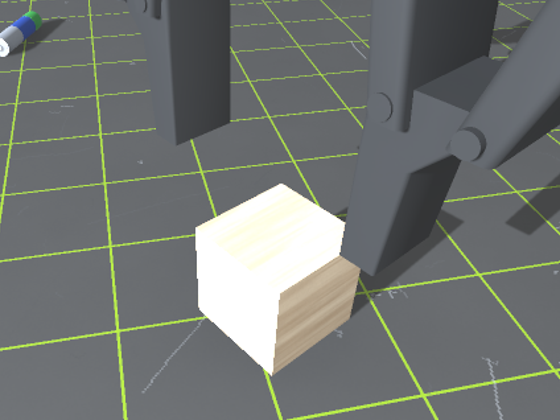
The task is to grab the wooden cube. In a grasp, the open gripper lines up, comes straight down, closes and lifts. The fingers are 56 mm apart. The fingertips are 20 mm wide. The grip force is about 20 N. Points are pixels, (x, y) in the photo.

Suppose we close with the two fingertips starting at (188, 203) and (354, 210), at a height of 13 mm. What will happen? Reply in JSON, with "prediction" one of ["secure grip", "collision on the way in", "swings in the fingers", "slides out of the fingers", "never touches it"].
{"prediction": "never touches it"}
